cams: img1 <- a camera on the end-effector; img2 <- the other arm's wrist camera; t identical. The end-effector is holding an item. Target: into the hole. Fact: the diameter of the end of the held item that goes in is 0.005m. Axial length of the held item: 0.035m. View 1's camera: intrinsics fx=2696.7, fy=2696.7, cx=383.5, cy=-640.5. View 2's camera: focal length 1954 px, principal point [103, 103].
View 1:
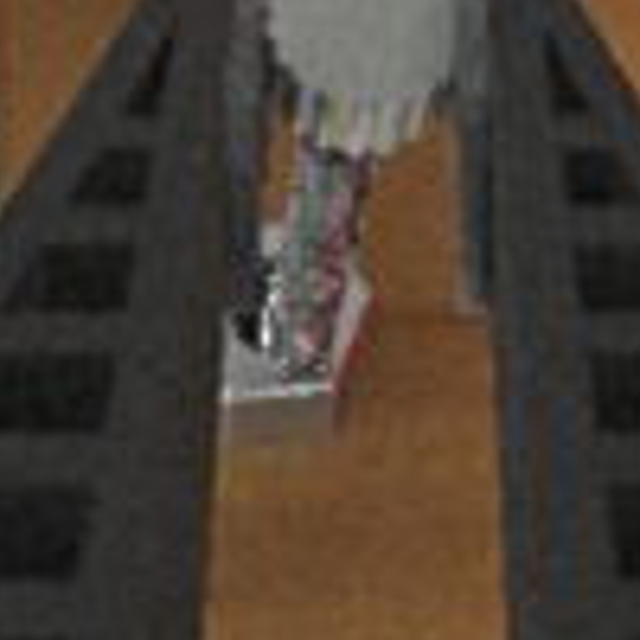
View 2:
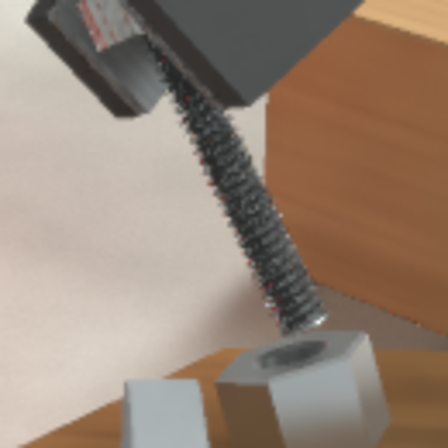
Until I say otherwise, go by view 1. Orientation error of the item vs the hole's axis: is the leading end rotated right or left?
left
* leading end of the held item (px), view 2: [305, 326]
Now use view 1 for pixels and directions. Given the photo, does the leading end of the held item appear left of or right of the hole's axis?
right
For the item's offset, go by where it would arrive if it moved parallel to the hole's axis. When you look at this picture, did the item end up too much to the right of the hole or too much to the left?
right
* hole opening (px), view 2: [290, 354]
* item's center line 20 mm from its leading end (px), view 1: [333, 173]
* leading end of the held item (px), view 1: [296, 346]
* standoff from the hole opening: 0.1 cm
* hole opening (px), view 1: [272, 304]
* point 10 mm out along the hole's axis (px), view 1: [268, 237]
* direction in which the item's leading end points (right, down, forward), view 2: [0.44, 0.90, 0.04]
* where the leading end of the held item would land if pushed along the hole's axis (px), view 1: [296, 354]
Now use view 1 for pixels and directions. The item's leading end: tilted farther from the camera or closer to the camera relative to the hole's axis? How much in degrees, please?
7° closer
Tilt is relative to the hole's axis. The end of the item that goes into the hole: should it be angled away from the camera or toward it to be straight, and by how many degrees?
Away from the camera, 7°
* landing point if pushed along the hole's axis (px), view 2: [309, 339]
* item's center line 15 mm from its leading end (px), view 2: [233, 177]
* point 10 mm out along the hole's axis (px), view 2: [260, 246]
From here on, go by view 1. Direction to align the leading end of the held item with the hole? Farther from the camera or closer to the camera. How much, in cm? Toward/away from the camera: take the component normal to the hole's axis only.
0.4 cm farther
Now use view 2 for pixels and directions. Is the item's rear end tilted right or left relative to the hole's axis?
left
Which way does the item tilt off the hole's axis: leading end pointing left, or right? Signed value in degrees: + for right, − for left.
+10
